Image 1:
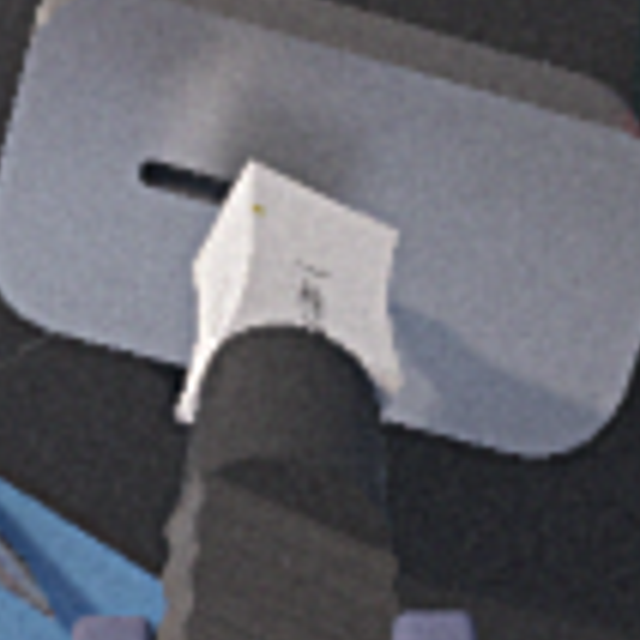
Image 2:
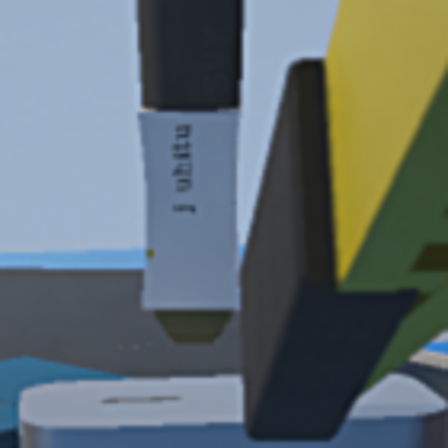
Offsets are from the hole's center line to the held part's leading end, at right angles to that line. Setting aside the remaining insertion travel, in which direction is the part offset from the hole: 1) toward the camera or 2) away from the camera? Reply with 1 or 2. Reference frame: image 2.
2
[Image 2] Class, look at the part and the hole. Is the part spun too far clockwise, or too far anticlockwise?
clockwise
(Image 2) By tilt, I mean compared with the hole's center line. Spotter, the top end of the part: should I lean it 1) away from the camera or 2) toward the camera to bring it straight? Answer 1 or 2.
1
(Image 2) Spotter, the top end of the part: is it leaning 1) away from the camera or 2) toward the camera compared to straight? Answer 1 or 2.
2
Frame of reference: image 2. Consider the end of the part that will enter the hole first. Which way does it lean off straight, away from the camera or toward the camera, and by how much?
Away from the camera, 8°
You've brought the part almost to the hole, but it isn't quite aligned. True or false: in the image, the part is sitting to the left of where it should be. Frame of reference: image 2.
False
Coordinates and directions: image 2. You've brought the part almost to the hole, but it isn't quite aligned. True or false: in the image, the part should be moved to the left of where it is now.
True
